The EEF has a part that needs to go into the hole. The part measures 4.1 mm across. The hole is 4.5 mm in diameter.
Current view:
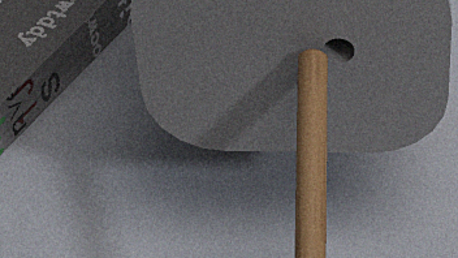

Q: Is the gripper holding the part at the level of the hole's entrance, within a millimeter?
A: Yes
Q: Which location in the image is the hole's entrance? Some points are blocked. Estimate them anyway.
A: (338, 50)
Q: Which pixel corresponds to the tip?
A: (312, 54)
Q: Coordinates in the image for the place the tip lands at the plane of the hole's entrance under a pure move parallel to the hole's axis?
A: (313, 51)
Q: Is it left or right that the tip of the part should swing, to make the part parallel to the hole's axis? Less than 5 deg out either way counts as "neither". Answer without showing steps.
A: neither
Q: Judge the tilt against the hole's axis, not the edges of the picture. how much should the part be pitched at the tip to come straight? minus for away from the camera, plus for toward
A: -19°
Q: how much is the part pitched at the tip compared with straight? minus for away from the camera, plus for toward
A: +19°
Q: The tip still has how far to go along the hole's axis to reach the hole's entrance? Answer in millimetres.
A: 0.7 mm
